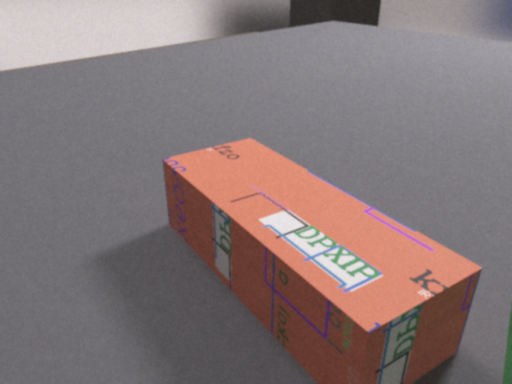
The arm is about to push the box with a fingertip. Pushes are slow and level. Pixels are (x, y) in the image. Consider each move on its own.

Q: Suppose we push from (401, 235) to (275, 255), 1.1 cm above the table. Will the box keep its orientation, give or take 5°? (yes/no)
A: yes

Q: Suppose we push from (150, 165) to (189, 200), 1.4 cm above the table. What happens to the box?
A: It slides along with almost no turn.

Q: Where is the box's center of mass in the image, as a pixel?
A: (287, 240)

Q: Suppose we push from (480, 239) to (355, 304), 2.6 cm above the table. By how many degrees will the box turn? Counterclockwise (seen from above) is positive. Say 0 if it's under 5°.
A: -26

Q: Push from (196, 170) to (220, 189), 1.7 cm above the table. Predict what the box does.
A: It slides along with almost no turn.
